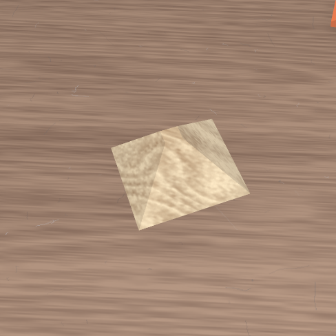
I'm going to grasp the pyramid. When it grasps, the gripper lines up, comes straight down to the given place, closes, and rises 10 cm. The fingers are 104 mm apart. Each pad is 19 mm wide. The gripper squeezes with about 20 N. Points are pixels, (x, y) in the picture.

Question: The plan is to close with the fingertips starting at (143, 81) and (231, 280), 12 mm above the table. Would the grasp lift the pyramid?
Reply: No
